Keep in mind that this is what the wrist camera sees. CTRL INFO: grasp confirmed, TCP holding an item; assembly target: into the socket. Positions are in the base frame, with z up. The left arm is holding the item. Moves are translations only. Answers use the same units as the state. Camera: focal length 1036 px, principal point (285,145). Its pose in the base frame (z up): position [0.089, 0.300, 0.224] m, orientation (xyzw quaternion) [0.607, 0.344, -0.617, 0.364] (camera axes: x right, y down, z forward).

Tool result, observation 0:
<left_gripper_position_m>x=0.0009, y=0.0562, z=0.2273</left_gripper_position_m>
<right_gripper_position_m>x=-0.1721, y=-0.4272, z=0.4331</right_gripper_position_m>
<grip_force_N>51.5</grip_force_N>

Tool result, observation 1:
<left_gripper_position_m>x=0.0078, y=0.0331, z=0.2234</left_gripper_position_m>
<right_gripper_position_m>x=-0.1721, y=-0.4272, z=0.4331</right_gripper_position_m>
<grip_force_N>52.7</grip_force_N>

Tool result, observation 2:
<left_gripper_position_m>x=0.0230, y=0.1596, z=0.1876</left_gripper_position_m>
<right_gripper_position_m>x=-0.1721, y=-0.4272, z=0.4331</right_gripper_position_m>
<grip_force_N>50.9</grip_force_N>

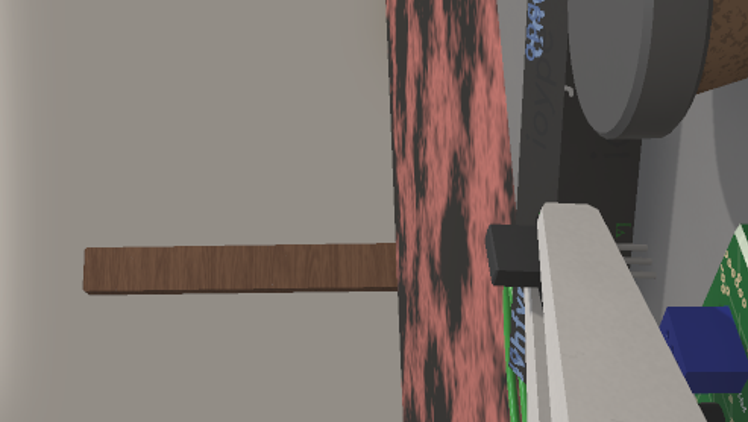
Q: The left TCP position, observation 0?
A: x=0.0009, y=0.0562, z=0.2273
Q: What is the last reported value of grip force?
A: 50.9 N
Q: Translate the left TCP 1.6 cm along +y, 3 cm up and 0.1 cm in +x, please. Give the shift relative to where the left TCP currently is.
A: x=0.0010, y=0.0160, z=0.0300
